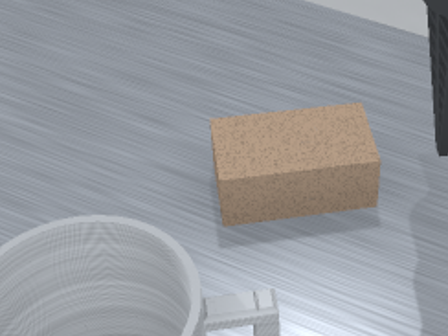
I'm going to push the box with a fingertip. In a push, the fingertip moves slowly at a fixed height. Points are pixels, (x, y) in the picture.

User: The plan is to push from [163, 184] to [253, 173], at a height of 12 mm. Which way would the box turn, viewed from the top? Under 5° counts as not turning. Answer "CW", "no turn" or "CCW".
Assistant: no turn
